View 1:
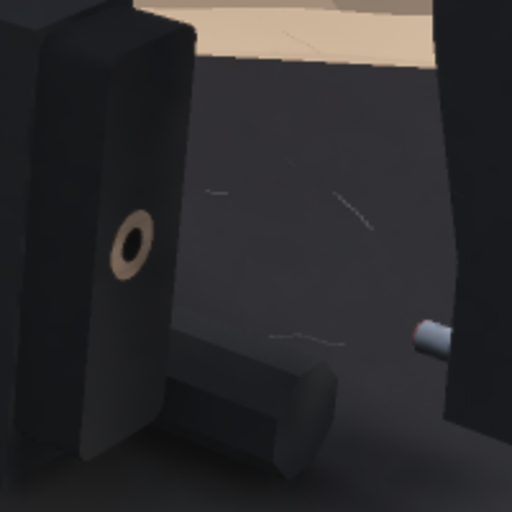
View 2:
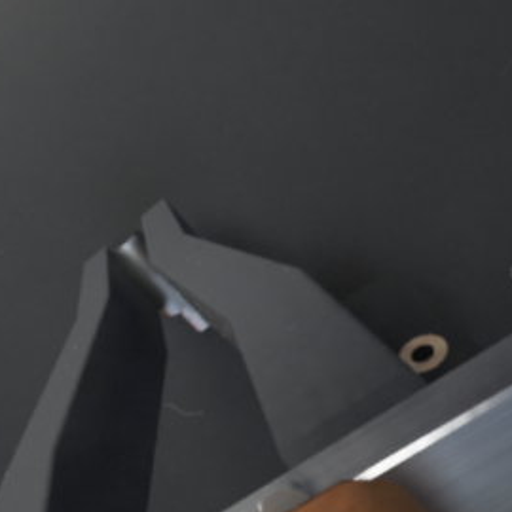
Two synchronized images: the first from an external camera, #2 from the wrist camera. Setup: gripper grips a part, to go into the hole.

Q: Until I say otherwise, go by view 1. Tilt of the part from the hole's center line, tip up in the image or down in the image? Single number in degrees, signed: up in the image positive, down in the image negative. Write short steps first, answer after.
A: Tip at (417, 334)
10 mm back along its center line: (473, 354)
If it were straight, that would be at (473, 354)
The difference has a component of 0.0 px up in the image
At about 6.17 px/mm, that's 0.0 / 6.17 = 0.0 mm
Its tail end leans asin(0.0 / 10) = 0° that way
Answer: 0
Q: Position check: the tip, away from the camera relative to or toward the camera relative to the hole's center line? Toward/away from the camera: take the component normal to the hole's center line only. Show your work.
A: View 1: tip at (417, 334), hole at (132, 244)
View 2: tip at (205, 325), hole at (422, 353)
Let g be the gap along the axis, d the offset away from view 1's camera, and s the offset downward in view 1
s ≈ -2.0 mm
In view 1 it looks 48.4 mm out along the axis: 0.88 g + 0.48 d = 48.4
In view 2 it looks -39.7 mm across the axis (right is positive): -0.9 d + 0.44 s = -39.7
Solving: g = 31.5 mm, d = 43.1 mm
Answer: away
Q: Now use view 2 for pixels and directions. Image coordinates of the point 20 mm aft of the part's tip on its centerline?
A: (159, 276)
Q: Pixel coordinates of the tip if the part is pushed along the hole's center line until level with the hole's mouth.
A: (271, 394)
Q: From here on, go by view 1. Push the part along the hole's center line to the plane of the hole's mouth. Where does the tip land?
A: (251, 274)
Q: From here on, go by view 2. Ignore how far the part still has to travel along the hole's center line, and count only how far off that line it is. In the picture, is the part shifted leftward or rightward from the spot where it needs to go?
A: It's shifted leftward.
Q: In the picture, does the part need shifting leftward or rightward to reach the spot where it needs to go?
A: It needs shifting rightward.
